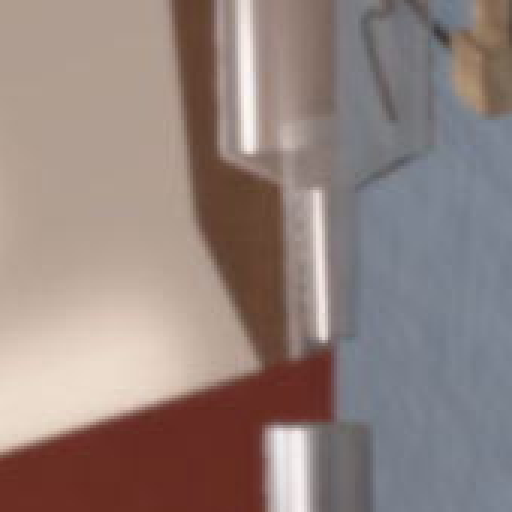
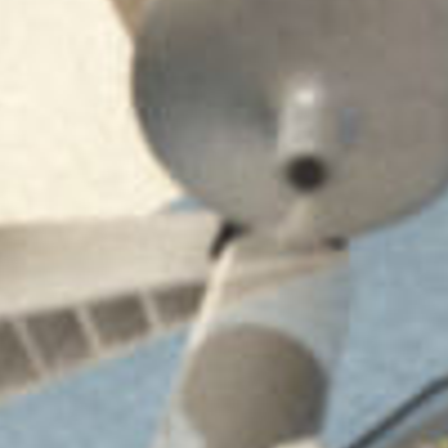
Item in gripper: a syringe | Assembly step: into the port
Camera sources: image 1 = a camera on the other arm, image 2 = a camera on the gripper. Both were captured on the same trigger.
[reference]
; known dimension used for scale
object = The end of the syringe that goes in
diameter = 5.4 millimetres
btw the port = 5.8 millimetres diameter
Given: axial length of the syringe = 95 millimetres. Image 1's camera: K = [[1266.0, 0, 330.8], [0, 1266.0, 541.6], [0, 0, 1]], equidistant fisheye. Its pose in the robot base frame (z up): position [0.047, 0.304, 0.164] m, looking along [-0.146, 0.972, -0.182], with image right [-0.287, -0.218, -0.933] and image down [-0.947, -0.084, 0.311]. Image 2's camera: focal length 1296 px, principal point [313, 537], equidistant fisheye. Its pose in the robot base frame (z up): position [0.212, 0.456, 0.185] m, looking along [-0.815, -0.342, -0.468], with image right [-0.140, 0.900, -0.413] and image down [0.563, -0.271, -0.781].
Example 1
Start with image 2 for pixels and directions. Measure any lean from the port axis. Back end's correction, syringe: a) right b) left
a
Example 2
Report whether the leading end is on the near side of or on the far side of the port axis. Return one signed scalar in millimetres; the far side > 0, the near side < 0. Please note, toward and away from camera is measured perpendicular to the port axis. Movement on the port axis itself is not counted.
1.4
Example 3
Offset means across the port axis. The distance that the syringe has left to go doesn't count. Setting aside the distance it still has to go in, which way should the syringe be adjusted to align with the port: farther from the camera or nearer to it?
Nearer
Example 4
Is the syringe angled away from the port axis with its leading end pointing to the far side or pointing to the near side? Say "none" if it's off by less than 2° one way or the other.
near side
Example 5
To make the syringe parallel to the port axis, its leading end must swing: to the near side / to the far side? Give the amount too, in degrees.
far side, 3°
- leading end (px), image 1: [333, 337]
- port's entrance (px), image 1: [318, 423]
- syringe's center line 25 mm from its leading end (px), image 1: [325, 42]
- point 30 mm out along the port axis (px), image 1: [306, 76]
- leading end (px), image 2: [308, 212]
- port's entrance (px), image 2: [307, 174]
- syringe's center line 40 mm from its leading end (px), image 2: [245, 419]
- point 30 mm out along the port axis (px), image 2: [299, 306]
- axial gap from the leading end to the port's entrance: 7.2 mm
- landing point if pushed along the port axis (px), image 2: [310, 183]
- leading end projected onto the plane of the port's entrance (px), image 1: [336, 422]
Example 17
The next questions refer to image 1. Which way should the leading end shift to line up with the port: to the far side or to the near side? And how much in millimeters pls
near side, 0.1 mm
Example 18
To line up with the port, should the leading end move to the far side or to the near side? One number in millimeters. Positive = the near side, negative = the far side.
0.1
